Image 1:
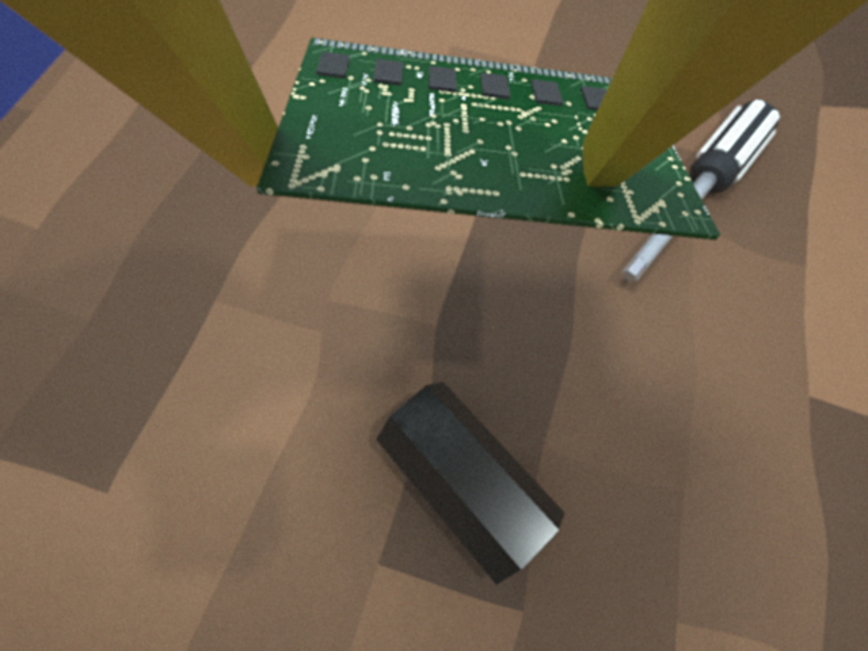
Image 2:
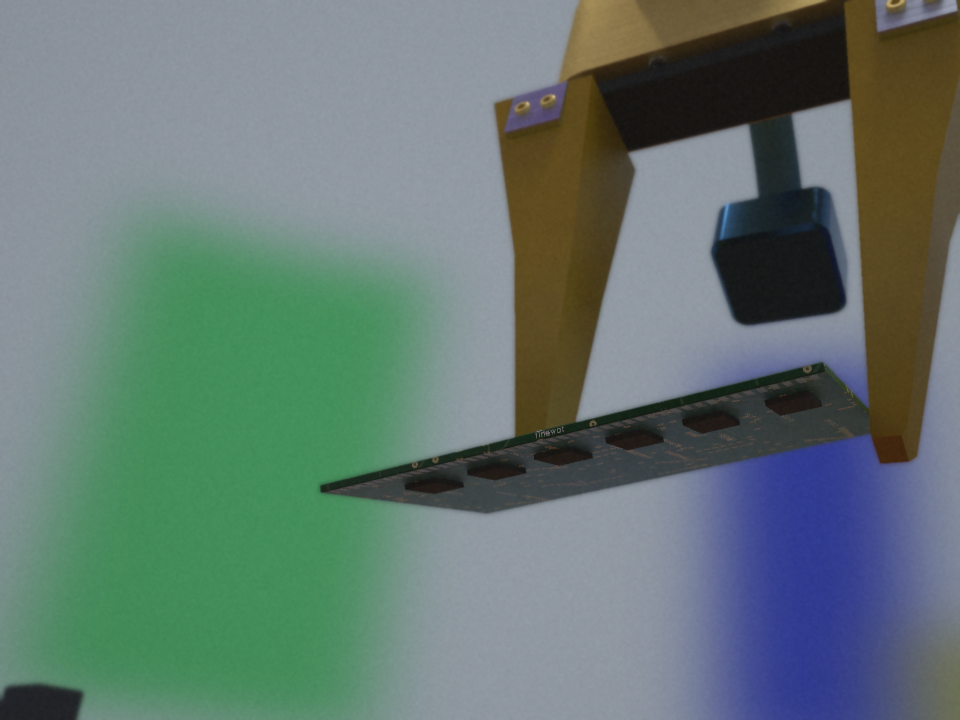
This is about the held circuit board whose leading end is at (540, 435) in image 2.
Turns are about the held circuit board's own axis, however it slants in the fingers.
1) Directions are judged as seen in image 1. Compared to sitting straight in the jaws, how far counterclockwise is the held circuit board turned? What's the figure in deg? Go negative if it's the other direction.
-7
